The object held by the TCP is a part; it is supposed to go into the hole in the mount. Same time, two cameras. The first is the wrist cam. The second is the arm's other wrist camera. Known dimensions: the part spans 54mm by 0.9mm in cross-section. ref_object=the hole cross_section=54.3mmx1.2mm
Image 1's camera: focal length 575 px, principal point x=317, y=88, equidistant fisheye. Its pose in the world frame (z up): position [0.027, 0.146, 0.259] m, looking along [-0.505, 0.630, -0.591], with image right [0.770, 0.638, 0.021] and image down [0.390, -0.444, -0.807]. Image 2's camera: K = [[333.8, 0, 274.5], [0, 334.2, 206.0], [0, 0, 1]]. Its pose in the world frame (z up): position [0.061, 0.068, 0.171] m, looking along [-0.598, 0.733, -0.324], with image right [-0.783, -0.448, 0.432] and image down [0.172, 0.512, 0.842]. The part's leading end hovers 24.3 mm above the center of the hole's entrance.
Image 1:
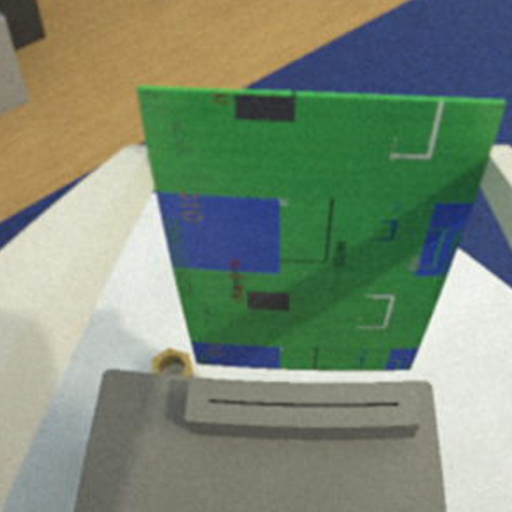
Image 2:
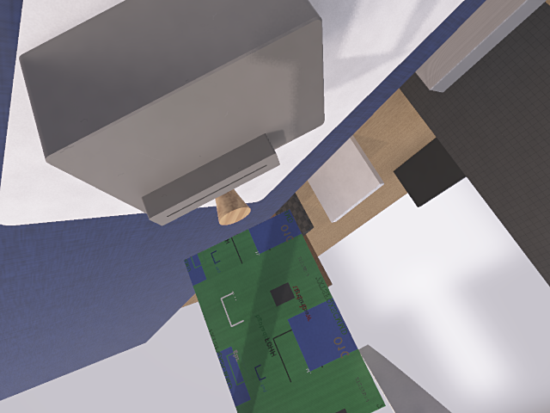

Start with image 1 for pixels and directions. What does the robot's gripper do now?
It's lined up and straight, so push it straight in.
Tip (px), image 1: x=303, y=369
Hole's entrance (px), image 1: x=303, y=405
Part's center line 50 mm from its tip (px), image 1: x=312, y=251
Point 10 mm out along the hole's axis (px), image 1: x=303, y=391
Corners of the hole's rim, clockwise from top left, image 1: x=212, y=399, x=394, y=402, x=395, y=405, x=212, y=402
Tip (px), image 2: x=236, y=234
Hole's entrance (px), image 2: x=216, y=190
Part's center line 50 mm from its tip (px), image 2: x=281, y=342
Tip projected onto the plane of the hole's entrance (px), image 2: x=216, y=190
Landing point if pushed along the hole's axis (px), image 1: x=303, y=405
